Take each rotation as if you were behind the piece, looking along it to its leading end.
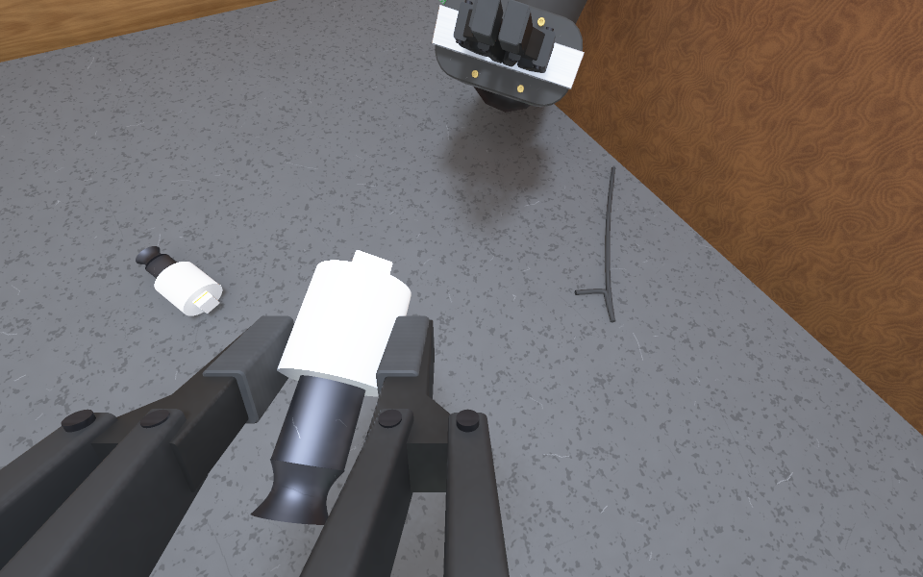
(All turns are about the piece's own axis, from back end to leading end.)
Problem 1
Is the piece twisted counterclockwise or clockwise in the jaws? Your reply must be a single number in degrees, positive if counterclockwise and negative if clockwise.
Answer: -26
